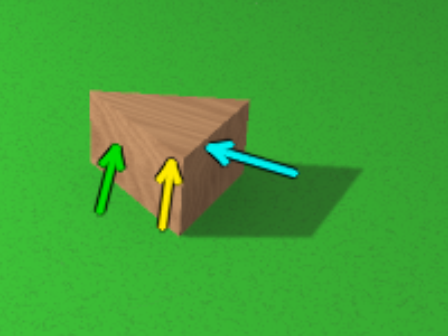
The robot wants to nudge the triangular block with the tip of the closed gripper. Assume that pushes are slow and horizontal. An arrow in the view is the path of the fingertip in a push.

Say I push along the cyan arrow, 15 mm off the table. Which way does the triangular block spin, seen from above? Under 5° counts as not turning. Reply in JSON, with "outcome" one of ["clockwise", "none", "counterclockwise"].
{"outcome": "counterclockwise"}
